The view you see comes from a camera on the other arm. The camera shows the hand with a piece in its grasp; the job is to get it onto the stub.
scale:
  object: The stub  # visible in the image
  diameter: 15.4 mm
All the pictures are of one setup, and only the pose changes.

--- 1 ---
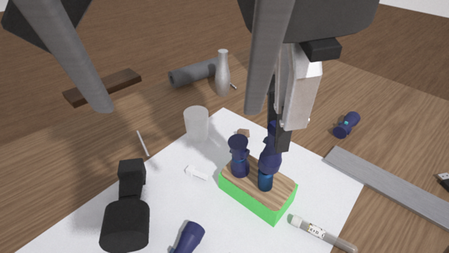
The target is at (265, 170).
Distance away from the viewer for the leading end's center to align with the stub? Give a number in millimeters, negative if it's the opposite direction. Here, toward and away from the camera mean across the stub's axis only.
-0.5

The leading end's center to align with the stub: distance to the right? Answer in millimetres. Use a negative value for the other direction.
-2.3

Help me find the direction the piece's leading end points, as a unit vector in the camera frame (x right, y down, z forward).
[-0.05, 0.69, 0.72]

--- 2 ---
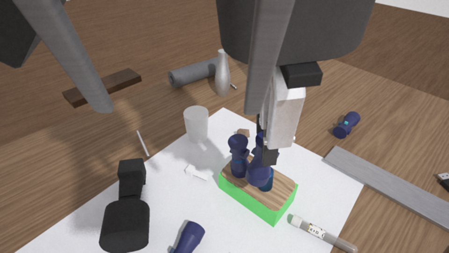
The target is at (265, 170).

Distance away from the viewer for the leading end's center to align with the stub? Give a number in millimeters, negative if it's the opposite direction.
14.4

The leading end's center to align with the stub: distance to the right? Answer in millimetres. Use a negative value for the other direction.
8.3

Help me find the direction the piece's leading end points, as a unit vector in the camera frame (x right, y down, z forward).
[-0.08, 0.69, 0.72]

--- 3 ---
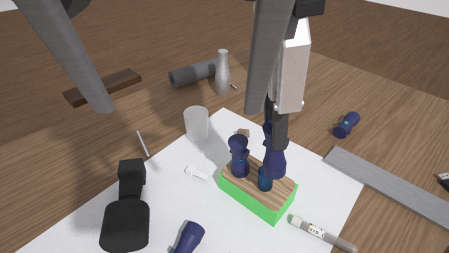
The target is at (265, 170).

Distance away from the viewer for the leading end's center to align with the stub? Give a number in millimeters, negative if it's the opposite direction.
7.4

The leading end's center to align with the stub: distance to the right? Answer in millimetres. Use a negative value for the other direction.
-8.0

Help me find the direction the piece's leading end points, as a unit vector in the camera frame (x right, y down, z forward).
[0.11, 0.78, 0.61]
